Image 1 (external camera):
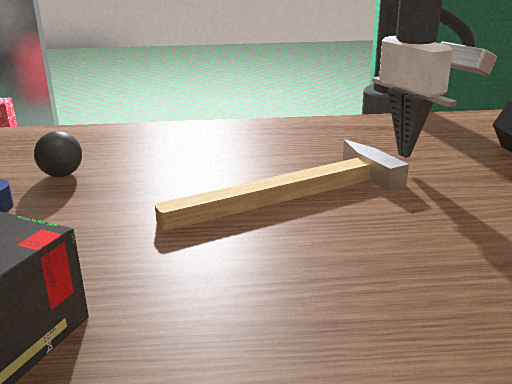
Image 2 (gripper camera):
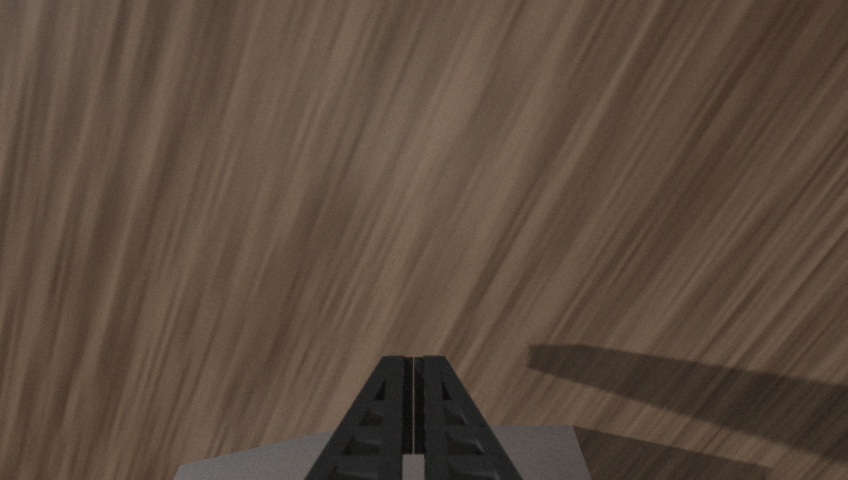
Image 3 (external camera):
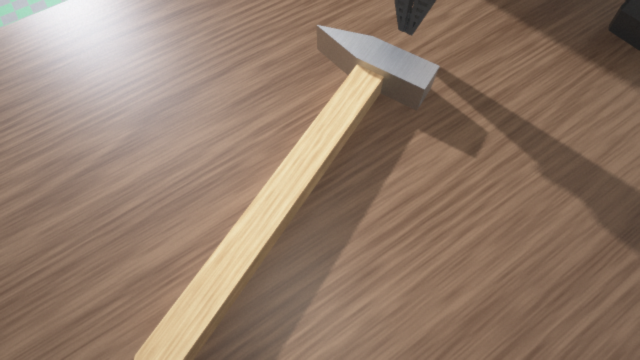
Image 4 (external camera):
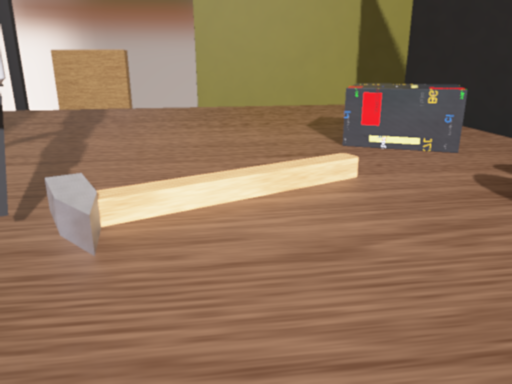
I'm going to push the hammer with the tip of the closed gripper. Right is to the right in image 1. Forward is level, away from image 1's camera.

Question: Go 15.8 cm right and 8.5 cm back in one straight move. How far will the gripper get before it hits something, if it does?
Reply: About 15.8 cm
